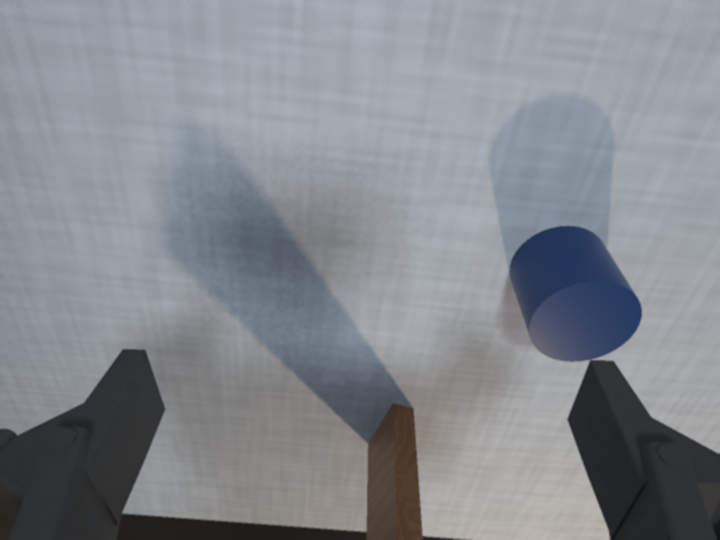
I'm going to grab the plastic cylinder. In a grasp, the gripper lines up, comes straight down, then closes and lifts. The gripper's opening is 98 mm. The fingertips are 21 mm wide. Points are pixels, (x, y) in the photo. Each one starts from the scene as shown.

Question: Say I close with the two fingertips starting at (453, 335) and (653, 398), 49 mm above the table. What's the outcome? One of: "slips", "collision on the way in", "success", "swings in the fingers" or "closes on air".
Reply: closes on air

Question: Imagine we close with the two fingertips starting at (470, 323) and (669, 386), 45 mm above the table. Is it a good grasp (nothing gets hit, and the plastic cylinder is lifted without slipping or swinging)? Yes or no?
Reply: No

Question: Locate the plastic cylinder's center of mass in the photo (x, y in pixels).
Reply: (569, 292)
